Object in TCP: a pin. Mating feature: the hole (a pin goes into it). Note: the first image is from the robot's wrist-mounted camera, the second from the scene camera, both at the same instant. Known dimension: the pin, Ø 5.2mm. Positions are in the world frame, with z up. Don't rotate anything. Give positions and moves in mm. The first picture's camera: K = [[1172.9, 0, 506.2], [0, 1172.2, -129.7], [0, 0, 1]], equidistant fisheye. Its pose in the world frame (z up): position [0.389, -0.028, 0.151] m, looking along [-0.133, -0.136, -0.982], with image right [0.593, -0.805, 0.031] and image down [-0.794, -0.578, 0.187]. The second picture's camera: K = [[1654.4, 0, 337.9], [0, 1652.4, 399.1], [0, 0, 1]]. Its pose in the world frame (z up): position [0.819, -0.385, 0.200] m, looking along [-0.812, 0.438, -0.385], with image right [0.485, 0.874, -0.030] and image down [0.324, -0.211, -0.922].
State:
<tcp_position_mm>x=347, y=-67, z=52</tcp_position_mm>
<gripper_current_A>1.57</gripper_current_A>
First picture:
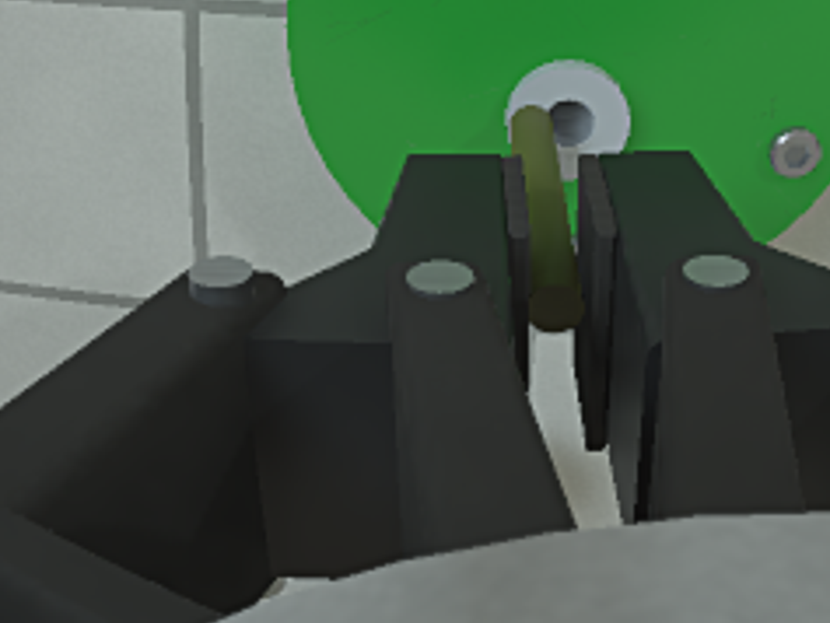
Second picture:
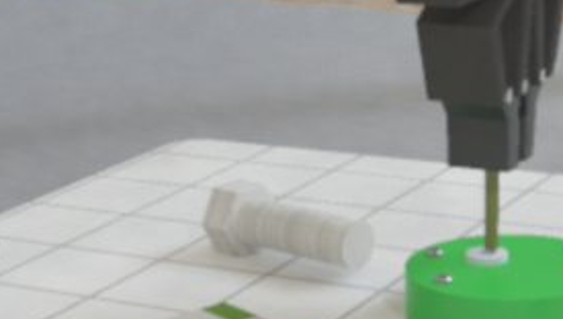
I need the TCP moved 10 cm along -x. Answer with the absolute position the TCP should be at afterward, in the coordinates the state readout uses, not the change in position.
x=247, y=-67, z=52
